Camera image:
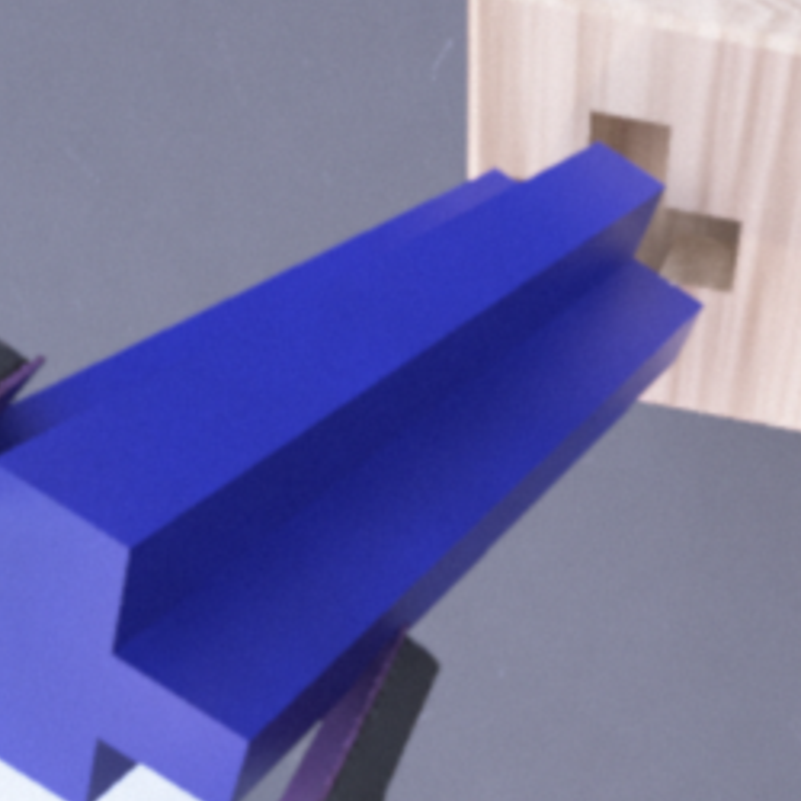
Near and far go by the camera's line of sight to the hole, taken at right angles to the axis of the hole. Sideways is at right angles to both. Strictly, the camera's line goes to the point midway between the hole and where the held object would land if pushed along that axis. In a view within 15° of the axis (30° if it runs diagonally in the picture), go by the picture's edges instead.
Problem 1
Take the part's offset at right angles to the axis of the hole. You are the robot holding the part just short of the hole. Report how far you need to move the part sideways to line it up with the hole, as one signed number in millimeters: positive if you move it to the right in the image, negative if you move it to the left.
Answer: +2.0 mm

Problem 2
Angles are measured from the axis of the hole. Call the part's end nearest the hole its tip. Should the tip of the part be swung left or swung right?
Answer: It should be swung left.

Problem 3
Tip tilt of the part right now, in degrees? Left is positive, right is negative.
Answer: -12°

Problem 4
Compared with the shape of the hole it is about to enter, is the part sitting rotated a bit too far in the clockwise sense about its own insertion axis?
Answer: Yes

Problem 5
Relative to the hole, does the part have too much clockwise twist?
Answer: Yes.

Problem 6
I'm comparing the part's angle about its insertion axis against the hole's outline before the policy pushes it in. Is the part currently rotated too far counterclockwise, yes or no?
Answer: No.

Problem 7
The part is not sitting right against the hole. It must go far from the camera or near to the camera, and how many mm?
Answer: Near to the camera, by 1.5 mm.

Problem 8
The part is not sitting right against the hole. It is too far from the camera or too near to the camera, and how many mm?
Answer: Too far from the camera, by 1.5 mm.

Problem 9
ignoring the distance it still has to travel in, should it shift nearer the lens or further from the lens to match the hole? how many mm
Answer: nearer the lens, 1.5 mm

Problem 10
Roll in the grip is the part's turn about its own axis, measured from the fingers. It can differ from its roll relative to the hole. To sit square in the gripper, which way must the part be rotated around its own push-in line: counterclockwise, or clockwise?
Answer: It must be rotated clockwise, by 21 degrees.

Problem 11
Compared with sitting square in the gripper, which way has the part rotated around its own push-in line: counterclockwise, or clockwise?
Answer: It has rotated counterclockwise, by 21 degrees.
